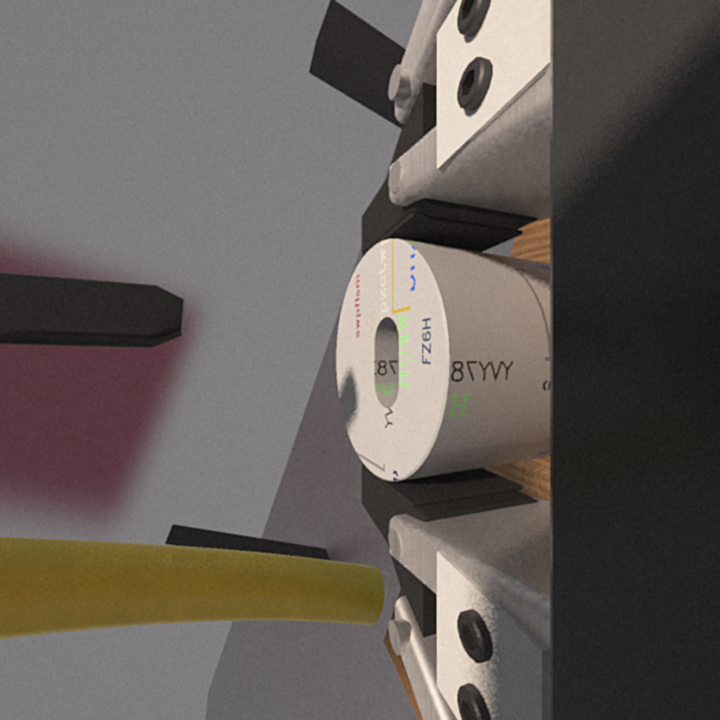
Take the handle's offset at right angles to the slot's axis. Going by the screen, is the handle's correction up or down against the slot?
The correction is down on the screen.
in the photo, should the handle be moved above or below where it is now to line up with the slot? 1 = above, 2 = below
2
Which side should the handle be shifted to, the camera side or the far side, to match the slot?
The camera side, 3.2 mm.
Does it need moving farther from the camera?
No.
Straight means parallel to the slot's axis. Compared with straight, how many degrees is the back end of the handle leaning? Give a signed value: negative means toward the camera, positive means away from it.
+2°
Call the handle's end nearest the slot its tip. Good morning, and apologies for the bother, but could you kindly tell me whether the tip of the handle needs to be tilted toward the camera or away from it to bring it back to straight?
Away
